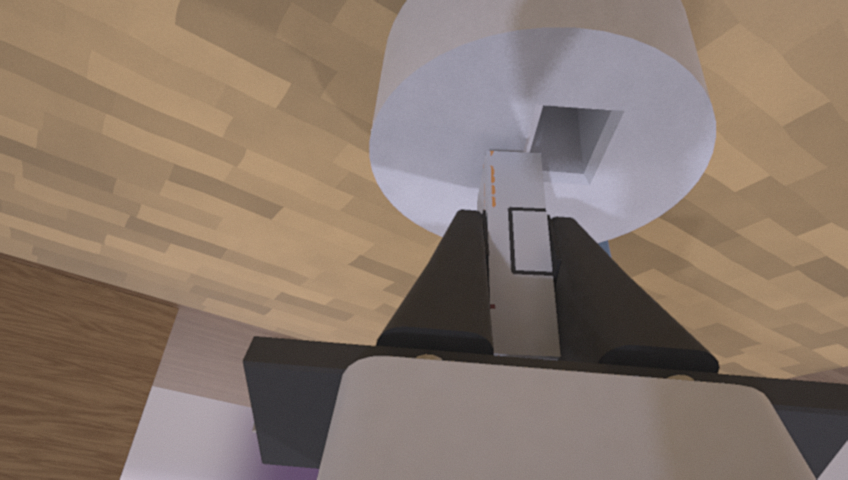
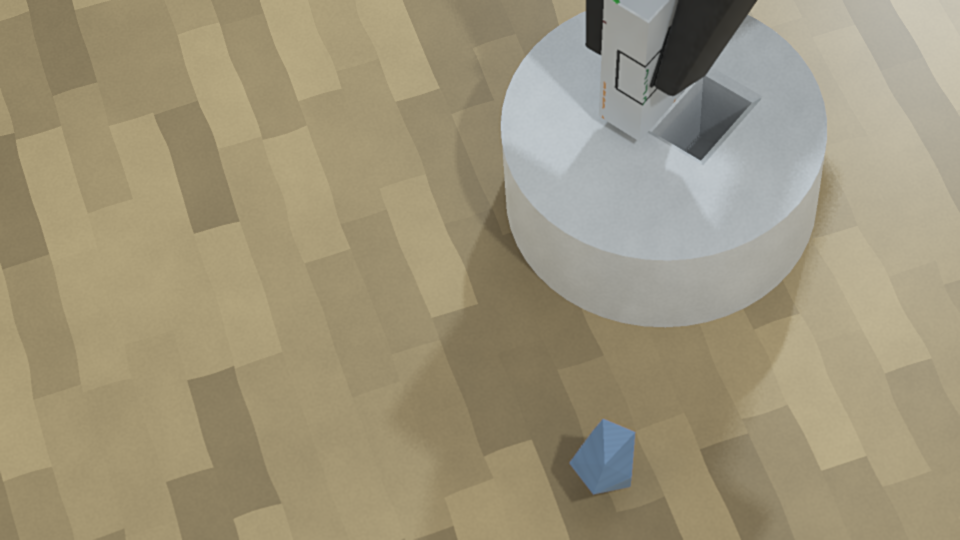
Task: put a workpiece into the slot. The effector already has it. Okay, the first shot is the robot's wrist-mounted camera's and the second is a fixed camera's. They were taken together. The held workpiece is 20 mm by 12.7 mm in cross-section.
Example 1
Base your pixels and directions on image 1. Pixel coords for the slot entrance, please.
x=565, y=148
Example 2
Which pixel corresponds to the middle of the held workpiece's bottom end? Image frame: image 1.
x=506, y=177
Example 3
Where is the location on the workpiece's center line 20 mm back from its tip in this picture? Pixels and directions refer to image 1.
x=510, y=246
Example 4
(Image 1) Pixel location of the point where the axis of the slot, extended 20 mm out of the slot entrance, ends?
x=570, y=218
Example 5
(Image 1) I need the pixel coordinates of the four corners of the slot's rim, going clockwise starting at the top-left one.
x=543, y=111, x=612, y=116, x=584, y=180, x=524, y=175
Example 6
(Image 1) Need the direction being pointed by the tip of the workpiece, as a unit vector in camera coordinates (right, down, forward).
[0.04, -0.85, 0.52]
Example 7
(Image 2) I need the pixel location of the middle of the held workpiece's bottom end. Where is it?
x=642, y=103
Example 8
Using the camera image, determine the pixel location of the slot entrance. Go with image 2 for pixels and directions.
x=702, y=112
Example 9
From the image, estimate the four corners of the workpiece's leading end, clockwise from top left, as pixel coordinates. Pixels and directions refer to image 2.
x=645, y=65, x=685, y=90, x=639, y=142, x=598, y=116
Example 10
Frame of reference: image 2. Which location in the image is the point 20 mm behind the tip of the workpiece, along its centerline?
x=646, y=56
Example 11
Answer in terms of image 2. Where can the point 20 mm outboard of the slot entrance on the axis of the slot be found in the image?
x=705, y=64
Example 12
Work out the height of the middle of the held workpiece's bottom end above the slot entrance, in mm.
3.2
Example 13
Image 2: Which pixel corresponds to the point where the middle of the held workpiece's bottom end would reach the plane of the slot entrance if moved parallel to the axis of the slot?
x=642, y=110
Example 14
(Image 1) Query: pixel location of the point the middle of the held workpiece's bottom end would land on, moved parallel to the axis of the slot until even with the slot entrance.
x=506, y=167
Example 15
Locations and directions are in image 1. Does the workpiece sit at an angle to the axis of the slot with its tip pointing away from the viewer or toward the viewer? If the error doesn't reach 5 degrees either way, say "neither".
neither
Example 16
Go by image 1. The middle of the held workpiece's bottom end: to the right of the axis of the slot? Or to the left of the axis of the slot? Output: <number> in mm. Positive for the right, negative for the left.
-14.2
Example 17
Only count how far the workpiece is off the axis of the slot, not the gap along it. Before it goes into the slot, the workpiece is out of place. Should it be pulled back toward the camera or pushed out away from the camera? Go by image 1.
Pulled back
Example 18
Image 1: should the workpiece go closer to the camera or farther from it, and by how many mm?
closer to the camera, 5.6 mm
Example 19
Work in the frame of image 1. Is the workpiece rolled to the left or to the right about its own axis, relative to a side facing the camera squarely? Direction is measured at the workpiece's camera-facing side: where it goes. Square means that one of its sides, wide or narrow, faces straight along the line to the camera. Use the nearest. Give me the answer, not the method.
Right
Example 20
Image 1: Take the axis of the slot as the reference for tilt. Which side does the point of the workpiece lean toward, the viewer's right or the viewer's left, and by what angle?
The viewer's left, 2°
